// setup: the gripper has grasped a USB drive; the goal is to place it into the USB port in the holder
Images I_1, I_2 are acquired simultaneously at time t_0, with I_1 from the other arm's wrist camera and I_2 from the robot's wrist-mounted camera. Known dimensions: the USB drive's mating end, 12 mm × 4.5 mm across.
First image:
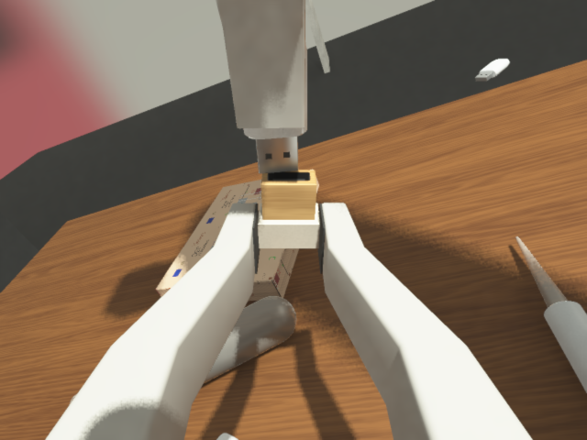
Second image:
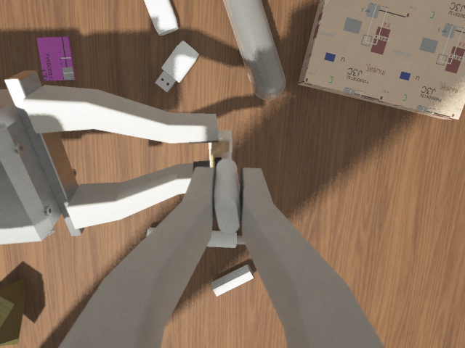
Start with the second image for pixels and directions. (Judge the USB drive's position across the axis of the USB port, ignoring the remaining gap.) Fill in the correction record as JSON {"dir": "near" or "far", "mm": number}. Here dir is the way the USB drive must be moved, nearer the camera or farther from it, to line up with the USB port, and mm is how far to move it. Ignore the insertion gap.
{"dir": "far", "mm": 3.4}
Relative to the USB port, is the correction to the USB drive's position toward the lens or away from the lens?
Away from the lens
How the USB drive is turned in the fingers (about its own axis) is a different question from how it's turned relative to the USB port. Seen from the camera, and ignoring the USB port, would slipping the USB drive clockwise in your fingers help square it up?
Yes
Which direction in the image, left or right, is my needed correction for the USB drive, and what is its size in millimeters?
Left, 3.7 mm
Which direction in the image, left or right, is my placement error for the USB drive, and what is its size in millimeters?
Right, 3.7 mm
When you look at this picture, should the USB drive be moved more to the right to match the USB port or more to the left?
left
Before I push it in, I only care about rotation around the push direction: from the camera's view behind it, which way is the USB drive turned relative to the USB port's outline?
Counterclockwise
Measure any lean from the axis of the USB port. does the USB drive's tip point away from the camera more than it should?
yes
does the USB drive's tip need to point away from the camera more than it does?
no
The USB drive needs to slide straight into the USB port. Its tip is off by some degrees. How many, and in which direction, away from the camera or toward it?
2 degrees, away from the camera.
